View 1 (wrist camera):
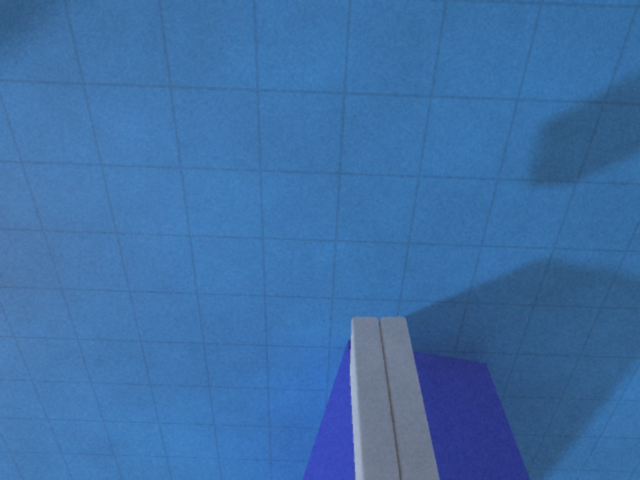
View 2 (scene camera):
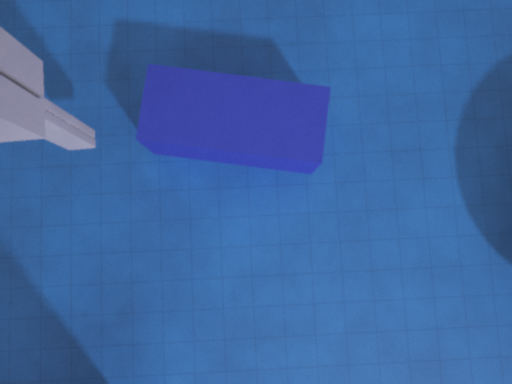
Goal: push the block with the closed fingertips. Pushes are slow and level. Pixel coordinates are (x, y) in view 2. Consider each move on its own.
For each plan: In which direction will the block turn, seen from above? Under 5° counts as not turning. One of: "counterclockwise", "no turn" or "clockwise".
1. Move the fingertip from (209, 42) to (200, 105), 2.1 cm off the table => counterclockwise
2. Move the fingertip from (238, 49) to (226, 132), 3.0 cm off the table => counterclockwise
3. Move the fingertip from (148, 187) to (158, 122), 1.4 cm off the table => clockwise
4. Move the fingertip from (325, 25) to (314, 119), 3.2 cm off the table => clockwise
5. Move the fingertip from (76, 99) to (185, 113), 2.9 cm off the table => no turn
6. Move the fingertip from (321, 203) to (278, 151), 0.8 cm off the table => counterclockwise
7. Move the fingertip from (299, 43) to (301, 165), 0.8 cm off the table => clockwise
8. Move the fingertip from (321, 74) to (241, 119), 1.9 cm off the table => clockwise
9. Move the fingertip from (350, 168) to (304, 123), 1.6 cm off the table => counterclockwise
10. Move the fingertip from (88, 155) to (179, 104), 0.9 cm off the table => clockwise
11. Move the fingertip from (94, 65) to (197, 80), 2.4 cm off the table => clockwise
